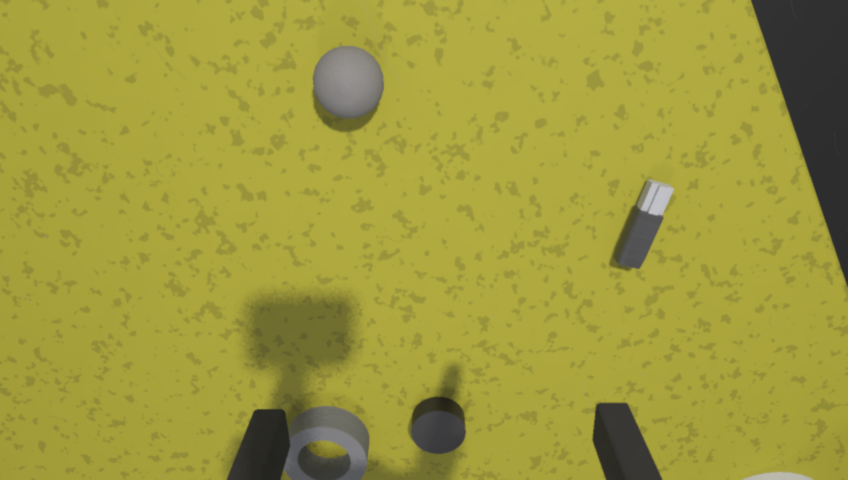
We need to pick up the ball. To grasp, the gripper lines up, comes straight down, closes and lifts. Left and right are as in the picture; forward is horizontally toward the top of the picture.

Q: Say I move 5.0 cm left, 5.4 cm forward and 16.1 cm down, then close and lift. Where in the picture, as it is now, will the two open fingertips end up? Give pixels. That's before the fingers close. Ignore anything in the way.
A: (242, 90) and (409, 85)

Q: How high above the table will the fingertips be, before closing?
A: 1.7 cm

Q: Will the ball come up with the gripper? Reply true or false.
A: true

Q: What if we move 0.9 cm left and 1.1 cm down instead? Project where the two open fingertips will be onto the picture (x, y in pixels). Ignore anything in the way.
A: (262, 400) and (549, 394)

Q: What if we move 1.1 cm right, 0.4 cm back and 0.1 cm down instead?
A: (332, 438) and (632, 433)
